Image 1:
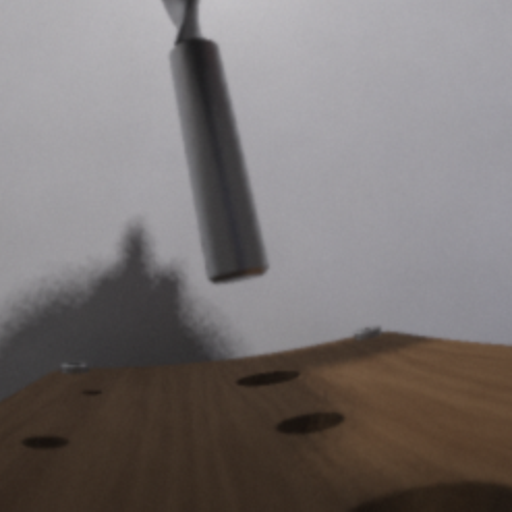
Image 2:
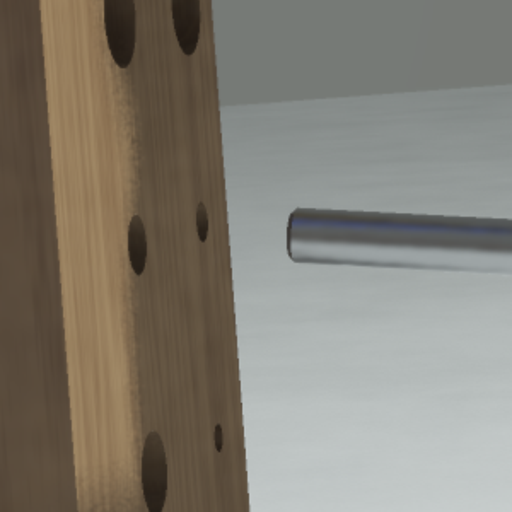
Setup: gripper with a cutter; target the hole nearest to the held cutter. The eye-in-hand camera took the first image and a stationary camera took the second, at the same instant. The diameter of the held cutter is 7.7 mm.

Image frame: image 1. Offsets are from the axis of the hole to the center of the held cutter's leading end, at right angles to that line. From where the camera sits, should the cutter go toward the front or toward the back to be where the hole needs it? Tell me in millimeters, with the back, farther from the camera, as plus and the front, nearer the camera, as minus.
+1.0 mm
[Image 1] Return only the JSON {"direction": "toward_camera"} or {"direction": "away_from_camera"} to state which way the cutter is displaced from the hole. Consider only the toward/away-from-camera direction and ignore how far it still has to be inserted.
{"direction": "toward_camera"}
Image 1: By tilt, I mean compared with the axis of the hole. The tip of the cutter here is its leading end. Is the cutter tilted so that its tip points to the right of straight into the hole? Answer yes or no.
yes
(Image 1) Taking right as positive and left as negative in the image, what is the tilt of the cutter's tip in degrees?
4°
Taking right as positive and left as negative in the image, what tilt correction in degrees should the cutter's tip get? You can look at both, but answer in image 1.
-4°
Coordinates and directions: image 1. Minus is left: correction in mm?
6.3 mm
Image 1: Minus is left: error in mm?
-6.3 mm
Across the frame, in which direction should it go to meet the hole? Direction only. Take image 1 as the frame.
right
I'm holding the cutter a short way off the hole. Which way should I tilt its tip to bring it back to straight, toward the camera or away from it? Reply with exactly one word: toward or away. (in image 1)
away
